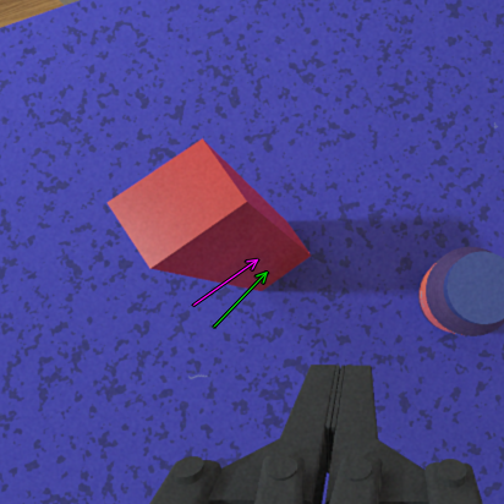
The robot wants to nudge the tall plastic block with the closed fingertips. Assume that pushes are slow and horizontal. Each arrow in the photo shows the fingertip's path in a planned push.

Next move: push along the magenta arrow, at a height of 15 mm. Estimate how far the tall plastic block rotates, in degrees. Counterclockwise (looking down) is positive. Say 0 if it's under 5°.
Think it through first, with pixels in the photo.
The push goes from (193, 305) to (257, 259).
In the photo, it goes mostly right.
The center of mass is at (240, 237). Projected to the push's height, it's at (267, 252).
The push's line passes through the center of mass.
Pushing right, through the center of mass, slides it with almost no turn.
Answer: 0
